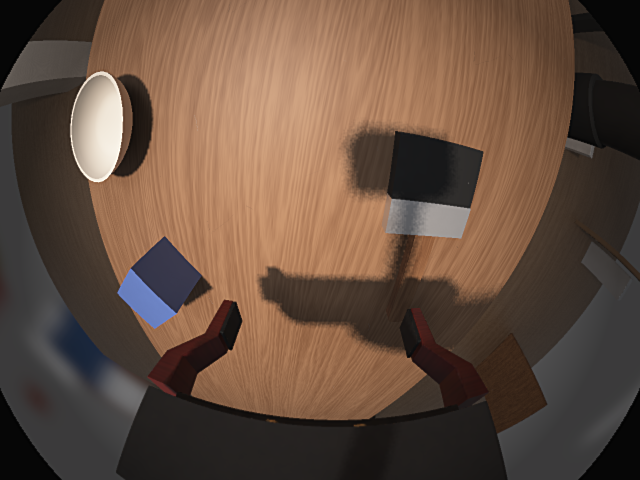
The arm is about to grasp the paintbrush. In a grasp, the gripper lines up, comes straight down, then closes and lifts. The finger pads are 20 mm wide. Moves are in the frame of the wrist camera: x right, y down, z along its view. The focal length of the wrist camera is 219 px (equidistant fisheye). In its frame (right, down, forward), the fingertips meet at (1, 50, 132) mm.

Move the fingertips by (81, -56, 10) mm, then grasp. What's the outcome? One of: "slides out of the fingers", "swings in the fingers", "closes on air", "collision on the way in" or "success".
closes on air

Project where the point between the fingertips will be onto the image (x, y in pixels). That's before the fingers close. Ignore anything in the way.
(434, 231)

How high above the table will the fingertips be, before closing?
19 mm

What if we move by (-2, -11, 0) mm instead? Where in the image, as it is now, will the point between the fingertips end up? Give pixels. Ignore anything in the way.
(317, 302)

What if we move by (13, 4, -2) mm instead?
(341, 325)

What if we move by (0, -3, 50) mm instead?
(321, 294)

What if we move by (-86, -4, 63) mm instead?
(231, 287)

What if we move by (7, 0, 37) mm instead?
(329, 302)

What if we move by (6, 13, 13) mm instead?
(330, 329)

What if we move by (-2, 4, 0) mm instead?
(317, 324)

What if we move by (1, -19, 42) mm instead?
(322, 278)
